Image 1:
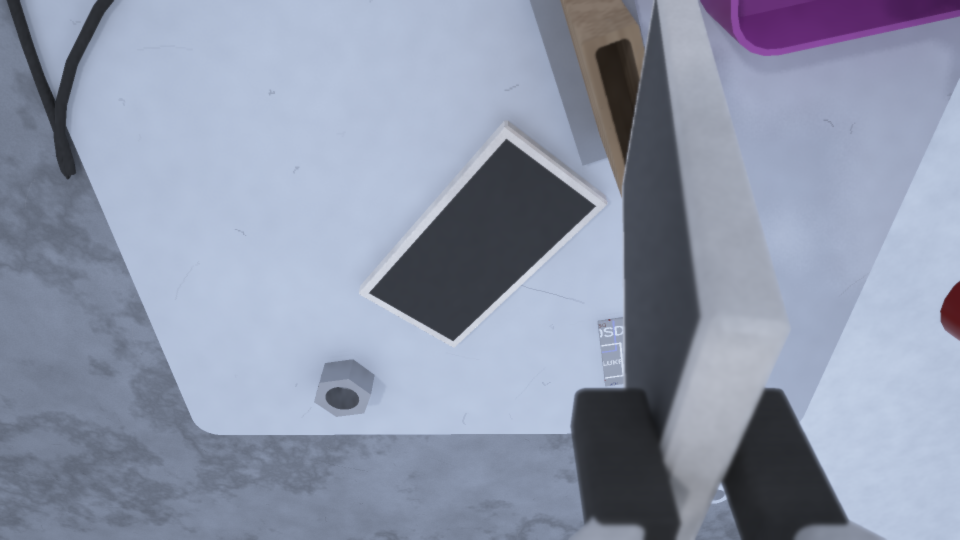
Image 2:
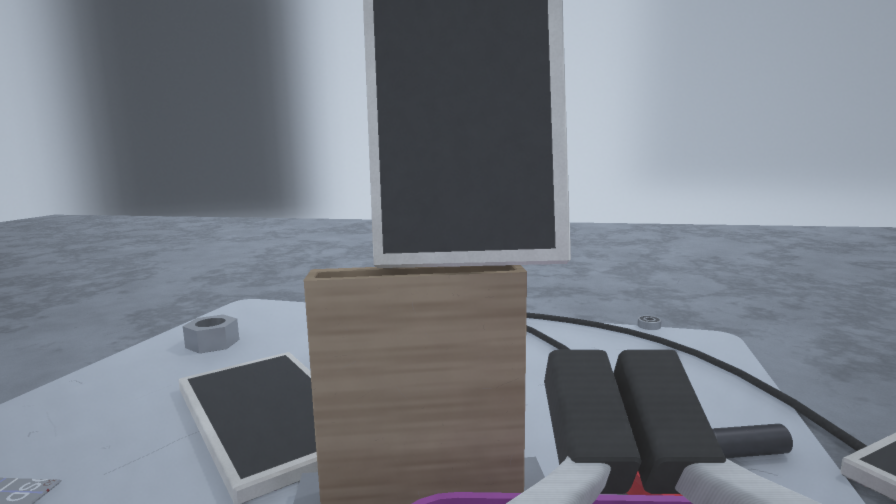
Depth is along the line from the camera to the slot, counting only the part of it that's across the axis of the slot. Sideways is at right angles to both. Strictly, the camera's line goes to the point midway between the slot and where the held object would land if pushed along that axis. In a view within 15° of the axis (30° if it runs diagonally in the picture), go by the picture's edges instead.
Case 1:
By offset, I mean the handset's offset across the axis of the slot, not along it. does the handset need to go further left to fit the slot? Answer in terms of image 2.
yes

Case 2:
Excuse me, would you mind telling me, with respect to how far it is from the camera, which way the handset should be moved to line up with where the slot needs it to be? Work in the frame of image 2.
Farther from the camera

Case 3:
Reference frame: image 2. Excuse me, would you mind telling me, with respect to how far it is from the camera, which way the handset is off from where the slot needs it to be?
Too near the camera

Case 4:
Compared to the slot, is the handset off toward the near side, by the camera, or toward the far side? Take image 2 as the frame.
Toward the near side, 6.0 mm.

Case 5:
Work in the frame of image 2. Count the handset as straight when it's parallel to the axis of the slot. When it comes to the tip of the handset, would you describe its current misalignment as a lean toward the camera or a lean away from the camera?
Toward

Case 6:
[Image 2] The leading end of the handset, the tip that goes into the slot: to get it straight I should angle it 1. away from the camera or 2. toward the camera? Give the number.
1
